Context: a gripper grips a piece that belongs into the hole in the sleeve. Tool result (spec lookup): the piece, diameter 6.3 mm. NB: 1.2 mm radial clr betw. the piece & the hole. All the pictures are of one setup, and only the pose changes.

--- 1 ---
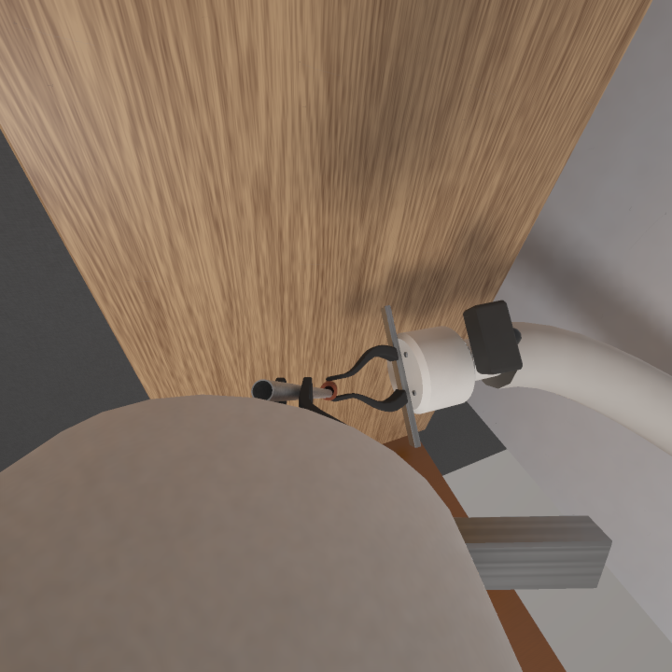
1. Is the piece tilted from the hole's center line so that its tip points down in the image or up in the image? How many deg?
down, 5 degrees
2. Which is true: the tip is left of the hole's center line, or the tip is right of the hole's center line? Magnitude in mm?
0.0 mm

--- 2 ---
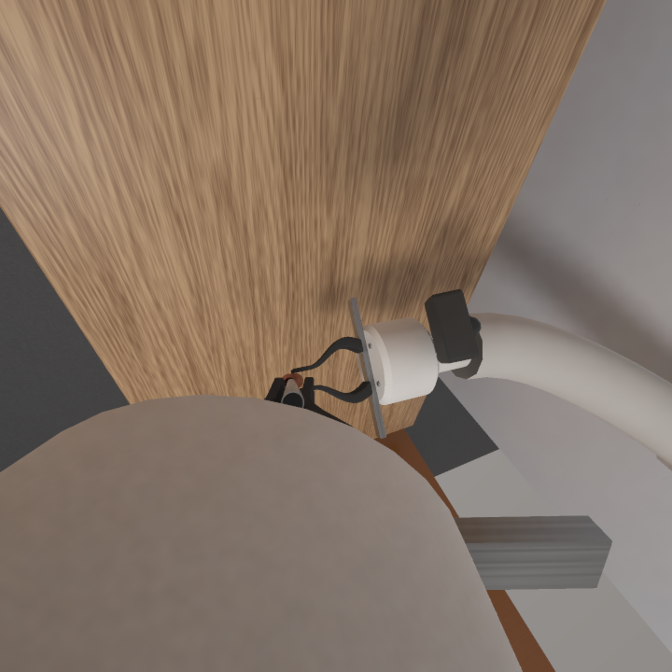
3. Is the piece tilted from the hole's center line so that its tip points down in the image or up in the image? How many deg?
down, 1 degree
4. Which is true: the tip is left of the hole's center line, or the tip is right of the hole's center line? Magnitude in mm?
right, 1.7 mm
